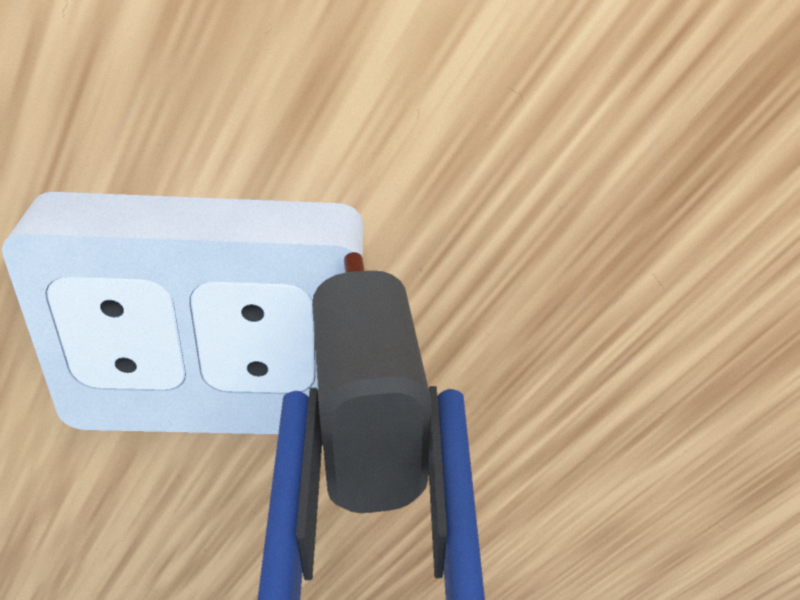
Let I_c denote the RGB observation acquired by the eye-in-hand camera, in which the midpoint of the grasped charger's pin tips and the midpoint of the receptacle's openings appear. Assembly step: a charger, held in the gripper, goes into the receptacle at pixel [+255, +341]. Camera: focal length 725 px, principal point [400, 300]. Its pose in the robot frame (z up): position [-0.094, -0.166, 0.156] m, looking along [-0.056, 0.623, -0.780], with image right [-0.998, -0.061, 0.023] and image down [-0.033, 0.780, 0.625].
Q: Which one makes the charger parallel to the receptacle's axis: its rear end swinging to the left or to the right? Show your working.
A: Tip at [354, 291]
30 mm back along its center line: [367, 382]
If it were straight, that would be at [350, 382]
The difference has a component of 16.7 px to the right
At about 4.9 px/mm, that's 16.7 / 4.9 = 3.4 mm
Its rear end leans asin(3.4 / 30) = 7° that way, so its tip points to the left
Final answer: Left
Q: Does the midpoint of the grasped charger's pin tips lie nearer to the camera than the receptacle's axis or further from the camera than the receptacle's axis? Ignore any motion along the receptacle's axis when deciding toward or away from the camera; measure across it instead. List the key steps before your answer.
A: Tip at [354, 291], receptacle at [255, 341]
Gap along the axis ≈ 2.9 mm
Pushed straight in, it lands at [354, 283]
Its miss has a component of 69.8 px nearer to the camera
Scale that way ≈ 3.11 px/mm
Offset = 69.8 / 3.11 = 22.4 mm
Final answer: Nearer
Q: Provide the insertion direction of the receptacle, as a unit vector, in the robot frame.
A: [0.00, 0.00, -1.00]
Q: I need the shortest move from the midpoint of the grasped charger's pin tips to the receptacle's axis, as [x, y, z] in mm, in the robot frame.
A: [24.8, 19.7, 0.0]
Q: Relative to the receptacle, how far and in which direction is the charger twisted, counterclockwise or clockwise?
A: It's twisted 3° counterclockwise.
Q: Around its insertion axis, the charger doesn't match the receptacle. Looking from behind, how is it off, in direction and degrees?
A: Counter-clockwise by 3°
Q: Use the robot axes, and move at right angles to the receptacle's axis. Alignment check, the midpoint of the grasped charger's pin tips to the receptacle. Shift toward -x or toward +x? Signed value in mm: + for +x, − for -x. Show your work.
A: Move to the right ≈ -22.3 mm, along [-0.99, 0.12, 0.00]
Move further from the camera ≈ 22.4 mm, along [0.12, 0.99, 0.00]
x: -22.3 × -0.99 + 22.4 × 0.12 = 24.8 mm
Final answer: 24.8
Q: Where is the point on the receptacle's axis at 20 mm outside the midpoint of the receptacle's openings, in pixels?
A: [243, 399]
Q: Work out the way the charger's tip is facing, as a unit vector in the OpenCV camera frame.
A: [-0.14, -0.63, 0.77]
